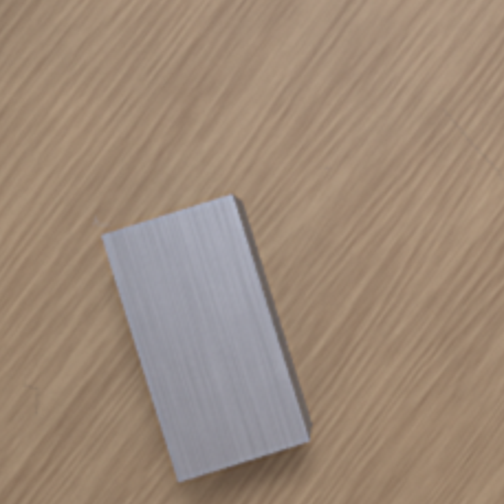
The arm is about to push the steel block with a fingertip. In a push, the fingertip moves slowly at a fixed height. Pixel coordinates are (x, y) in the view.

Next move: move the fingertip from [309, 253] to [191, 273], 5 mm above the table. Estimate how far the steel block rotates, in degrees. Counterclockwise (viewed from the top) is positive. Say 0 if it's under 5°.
41
